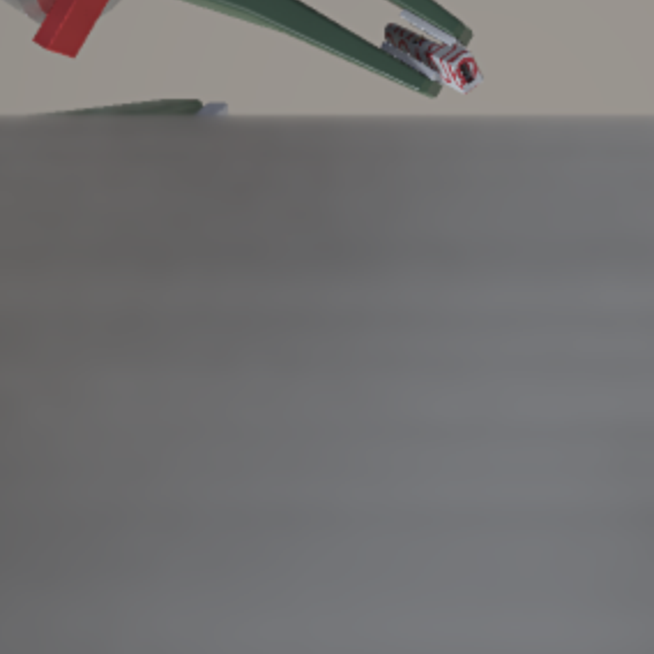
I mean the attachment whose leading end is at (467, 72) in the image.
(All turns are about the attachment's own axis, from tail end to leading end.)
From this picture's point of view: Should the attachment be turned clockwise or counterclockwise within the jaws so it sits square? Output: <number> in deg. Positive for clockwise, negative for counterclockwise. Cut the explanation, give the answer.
-27
